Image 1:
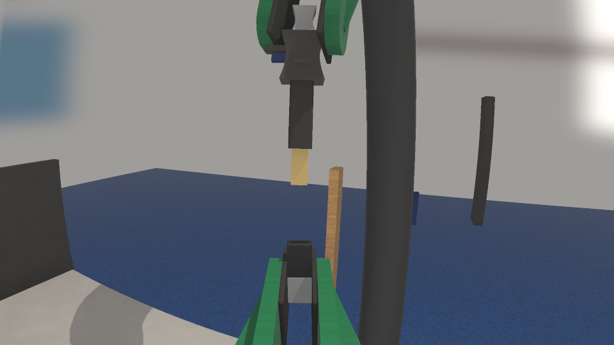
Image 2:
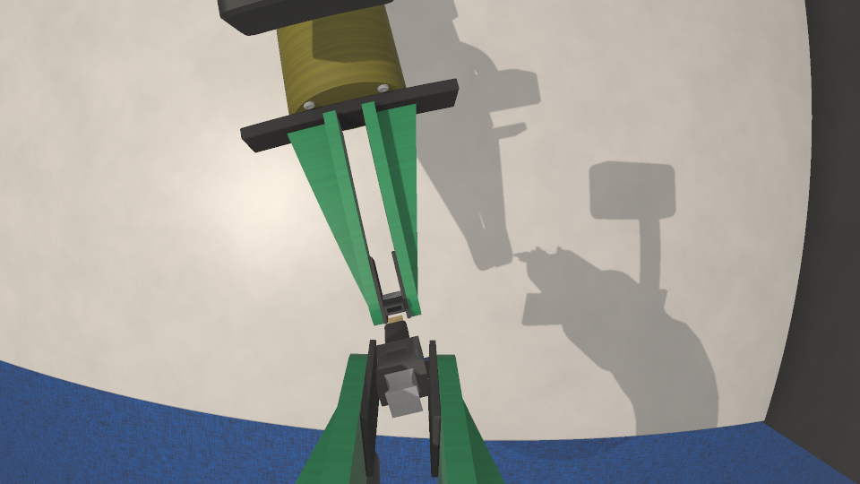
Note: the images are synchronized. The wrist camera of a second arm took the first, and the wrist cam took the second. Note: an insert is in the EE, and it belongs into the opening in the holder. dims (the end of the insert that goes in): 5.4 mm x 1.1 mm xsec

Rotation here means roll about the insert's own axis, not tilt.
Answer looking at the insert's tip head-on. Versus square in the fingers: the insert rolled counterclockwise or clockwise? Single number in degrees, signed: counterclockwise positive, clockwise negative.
-13.4
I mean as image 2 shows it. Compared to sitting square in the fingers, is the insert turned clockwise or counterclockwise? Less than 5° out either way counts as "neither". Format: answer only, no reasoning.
counterclockwise
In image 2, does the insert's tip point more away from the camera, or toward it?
away
